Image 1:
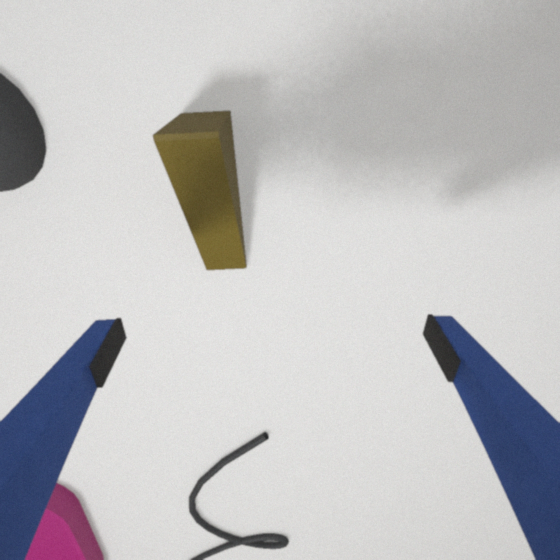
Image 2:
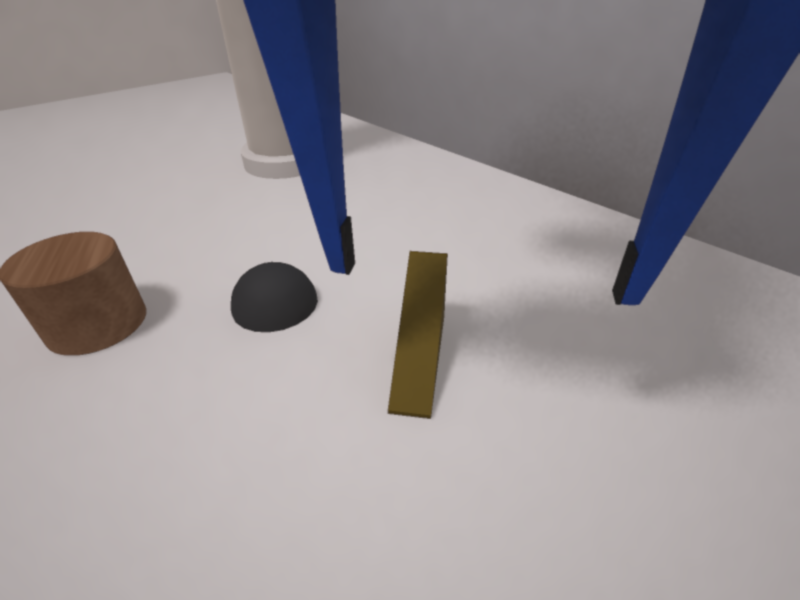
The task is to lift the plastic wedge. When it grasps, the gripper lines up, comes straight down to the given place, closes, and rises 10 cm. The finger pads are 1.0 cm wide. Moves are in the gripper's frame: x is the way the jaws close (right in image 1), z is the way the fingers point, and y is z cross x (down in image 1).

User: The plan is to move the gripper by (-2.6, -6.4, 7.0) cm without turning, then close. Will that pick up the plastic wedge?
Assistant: Yes

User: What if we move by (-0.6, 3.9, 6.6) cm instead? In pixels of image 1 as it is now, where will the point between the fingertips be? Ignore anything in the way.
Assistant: (263, 305)

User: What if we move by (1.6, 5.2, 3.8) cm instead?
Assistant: (304, 356)
